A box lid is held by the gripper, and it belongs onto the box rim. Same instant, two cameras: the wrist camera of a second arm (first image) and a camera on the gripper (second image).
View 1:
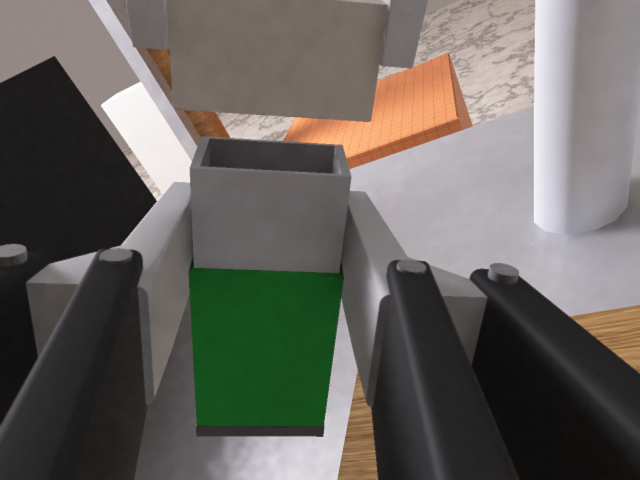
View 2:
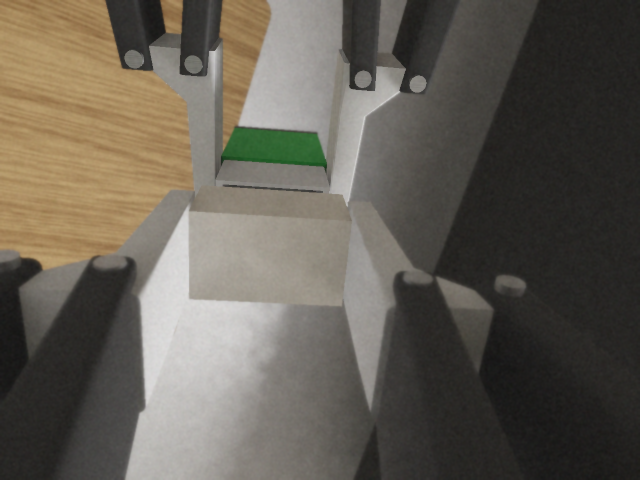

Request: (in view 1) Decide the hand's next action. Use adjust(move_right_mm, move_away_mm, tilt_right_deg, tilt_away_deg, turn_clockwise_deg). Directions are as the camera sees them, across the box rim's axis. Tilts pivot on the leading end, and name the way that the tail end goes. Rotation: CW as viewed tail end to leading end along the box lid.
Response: adjust(0.0, 0.0, 0, 0, 0)
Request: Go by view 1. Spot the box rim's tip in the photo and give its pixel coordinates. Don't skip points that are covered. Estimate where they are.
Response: (272, 155)
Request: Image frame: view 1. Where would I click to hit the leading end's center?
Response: (274, 99)
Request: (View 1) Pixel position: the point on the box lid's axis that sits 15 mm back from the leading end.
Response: (278, 19)
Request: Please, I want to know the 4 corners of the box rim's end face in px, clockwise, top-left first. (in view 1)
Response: (201, 136), (342, 144), (351, 176), (189, 167)
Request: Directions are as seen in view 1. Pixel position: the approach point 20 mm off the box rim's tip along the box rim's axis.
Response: (276, 59)
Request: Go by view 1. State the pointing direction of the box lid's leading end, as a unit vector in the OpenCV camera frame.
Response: [-0.09, 0.85, 0.51]
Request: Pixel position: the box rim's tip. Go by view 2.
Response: (271, 213)
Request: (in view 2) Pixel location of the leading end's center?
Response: (270, 229)
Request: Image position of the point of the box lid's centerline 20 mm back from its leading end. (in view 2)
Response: (269, 260)
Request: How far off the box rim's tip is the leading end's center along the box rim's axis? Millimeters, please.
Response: 12 mm
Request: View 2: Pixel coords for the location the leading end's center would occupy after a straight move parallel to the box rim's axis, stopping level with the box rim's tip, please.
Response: (271, 213)
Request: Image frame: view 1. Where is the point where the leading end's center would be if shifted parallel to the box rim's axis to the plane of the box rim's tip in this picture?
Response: (272, 155)
